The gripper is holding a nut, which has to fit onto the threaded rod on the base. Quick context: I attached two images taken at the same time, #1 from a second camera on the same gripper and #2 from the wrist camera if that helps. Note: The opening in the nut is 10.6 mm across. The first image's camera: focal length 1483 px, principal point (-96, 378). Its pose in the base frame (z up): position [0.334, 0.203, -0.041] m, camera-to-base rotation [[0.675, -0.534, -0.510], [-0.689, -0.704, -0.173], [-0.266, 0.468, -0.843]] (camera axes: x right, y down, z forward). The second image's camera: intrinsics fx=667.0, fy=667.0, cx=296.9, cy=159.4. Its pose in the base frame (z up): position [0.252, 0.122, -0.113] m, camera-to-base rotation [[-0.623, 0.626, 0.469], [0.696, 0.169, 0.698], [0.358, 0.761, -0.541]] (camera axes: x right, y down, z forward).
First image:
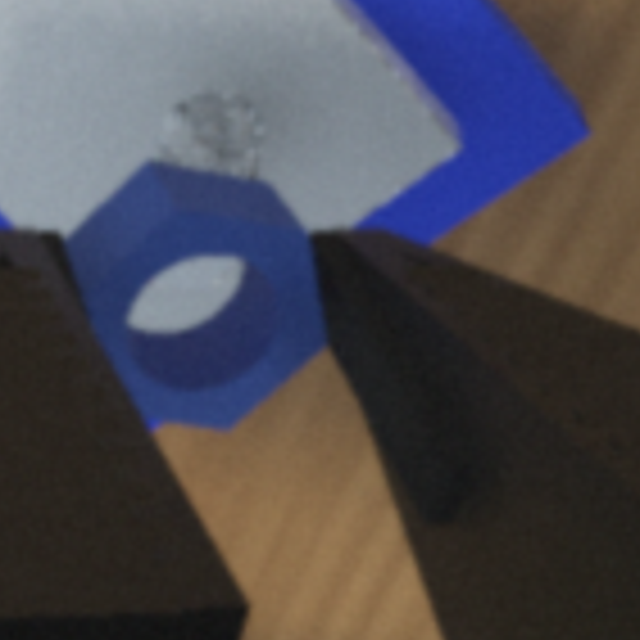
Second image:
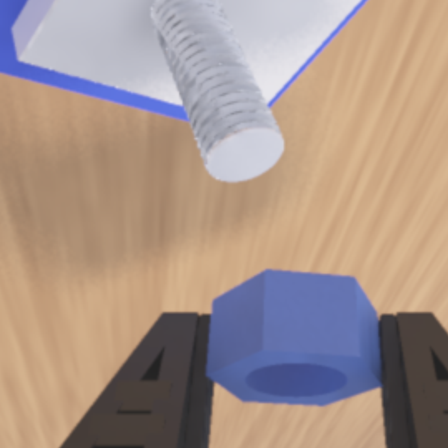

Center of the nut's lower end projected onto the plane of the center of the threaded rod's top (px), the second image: (246, 182)
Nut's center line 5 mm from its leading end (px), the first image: (190, 301)
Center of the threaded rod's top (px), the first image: (183, 241)
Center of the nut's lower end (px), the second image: (296, 304)
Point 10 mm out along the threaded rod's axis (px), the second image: (275, 226)
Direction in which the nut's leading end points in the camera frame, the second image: [0.00, -0.80, 0.60]
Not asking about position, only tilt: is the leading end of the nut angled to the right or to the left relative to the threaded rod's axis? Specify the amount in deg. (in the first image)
21° left
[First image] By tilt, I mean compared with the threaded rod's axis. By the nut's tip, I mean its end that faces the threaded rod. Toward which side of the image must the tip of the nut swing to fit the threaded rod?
Right
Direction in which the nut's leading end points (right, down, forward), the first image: [-0.10, -0.51, 0.85]
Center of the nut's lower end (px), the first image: (172, 269)
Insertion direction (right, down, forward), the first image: [0.27, -0.47, 0.84]
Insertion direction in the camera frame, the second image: [-0.36, -0.76, 0.54]
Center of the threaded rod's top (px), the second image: (246, 157)
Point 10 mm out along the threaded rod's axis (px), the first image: (169, 290)
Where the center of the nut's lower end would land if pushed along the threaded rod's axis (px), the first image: (196, 185)
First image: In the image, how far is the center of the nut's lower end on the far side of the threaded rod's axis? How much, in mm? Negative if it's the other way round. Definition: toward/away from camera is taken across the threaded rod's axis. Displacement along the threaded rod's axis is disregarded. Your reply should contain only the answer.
-5.1
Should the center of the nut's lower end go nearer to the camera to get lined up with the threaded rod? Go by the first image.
No
